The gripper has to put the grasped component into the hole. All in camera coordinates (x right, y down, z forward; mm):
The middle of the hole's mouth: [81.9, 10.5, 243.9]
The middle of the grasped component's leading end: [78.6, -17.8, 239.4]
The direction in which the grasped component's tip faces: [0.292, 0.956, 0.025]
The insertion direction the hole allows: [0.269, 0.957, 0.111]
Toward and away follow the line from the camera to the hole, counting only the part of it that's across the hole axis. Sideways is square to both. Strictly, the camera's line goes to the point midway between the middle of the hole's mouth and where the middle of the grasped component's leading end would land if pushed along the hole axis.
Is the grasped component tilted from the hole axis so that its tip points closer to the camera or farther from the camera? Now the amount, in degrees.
4° closer
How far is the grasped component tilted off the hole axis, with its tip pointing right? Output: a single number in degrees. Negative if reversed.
+3
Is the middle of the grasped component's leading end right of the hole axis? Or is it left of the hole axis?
Right
